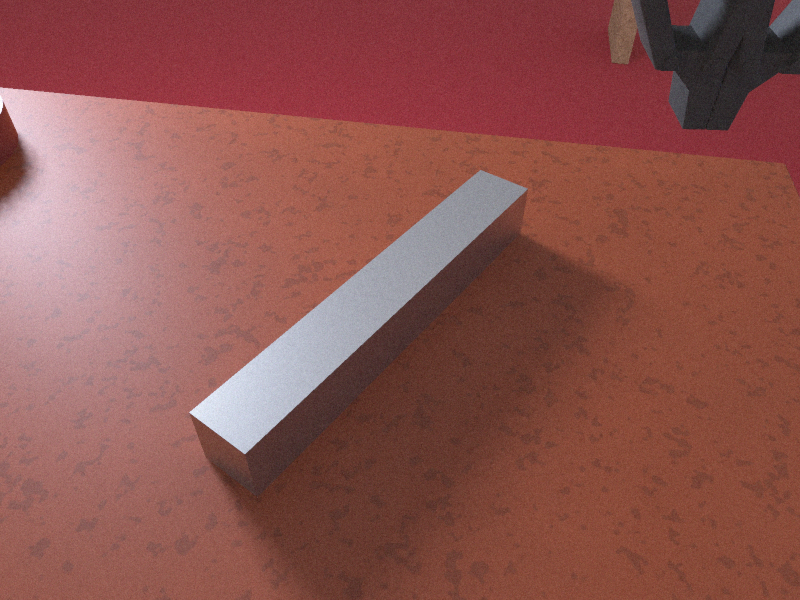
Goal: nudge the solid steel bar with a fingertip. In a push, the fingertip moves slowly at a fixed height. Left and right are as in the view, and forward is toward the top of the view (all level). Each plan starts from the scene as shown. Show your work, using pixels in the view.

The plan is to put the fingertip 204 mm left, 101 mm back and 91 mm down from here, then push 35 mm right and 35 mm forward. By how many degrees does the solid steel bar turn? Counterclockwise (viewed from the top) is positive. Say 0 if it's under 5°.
Center of mass: [388, 304]
Path: [131, 490] to [246, 409]
Looking along the push, its line passes 1 mm right of the center of mass.
That leaves almost no lever to turn it.
Answer: 0

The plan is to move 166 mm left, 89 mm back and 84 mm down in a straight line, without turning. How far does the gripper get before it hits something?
Path of the gripper's tip: [697, 115] to [239, 451]
Height above the table: 104 mm to 19 mm
After 183 mm, a finger hits the solid steel bar at [315, 388].
Answer: About 183 mm

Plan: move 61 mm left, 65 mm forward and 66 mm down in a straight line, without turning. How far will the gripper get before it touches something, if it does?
Path of the gripper's tip: [697, 115] to [495, 168]
Height above the table: 104 mm to 38 mm
Nothing is in the way.
Answer: All the way

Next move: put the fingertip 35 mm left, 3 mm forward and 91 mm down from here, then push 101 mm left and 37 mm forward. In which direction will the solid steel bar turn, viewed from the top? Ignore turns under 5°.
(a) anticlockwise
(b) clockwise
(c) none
Center of mass: [388, 304]
Path: [557, 288] to [346, 237]
Looking along the push, its line passes 39 mm right of the center of mass.
Pushing on the right turns it counterclockwise.
Answer: a

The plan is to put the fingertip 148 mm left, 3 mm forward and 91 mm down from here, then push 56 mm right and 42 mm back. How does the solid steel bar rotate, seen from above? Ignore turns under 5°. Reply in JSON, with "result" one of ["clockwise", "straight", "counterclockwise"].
Center of mass: [388, 304]
Path: [317, 288] to [440, 357]
Looking along the push, its line passes 10 mm right of the center of mass.
Pushing on the right turns it counterclockwise.
Answer: {"result": "counterclockwise"}
